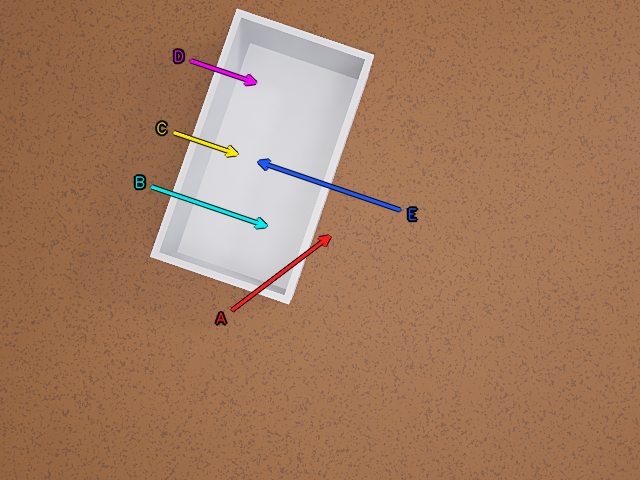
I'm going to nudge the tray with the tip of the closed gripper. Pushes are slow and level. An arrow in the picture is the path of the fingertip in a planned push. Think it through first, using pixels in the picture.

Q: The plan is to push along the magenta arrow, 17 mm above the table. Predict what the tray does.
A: Center of mass: (267, 163)
Path: (191, 61) to (254, 82)
Looking along the push, its line passes 43 mm left of the center of mass.
Pushing on the left turns it clockwise.
Answer: It slides, and turns clockwise by about 20° (seen from above).
